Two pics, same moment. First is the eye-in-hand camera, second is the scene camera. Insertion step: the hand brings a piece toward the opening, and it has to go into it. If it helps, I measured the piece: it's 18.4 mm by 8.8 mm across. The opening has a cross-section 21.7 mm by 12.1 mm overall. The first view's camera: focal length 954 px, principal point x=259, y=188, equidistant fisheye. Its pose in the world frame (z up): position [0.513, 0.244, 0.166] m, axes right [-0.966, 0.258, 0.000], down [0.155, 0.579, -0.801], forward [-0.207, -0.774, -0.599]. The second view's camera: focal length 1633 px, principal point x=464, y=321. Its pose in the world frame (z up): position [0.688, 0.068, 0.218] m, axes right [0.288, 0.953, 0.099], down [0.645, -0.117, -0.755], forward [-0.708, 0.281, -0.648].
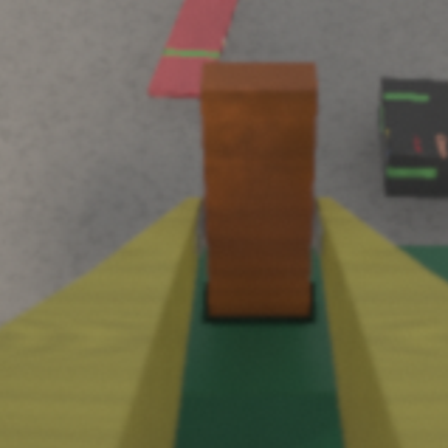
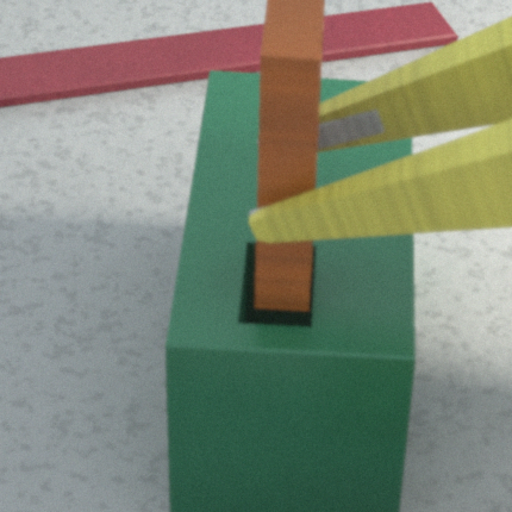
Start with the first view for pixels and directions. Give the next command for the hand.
It's lined up and straight, so guide it straight in.
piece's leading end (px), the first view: x=259, y=298
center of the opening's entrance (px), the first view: x=259, y=302
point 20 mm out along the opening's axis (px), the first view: x=259, y=220
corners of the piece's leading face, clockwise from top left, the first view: x=211, y=282, x=307, y=282, x=308, y=314, x=209, y=314
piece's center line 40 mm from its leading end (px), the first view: x=259, y=119
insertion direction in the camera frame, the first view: [0.00, 0.80, 0.60]
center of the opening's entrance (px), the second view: x=278, y=283
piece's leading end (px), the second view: x=284, y=274
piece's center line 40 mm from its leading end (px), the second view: x=292, y=72
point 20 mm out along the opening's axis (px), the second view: x=281, y=188
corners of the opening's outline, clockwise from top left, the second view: x=246, y=241, x=316, y=245, x=311, y=327, x=237, y=323
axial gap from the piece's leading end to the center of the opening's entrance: 0.002 m
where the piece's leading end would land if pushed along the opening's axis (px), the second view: x=284, y=283
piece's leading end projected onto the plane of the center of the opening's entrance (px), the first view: x=259, y=306
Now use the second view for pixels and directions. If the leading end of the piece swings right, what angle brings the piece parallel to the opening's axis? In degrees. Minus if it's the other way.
0
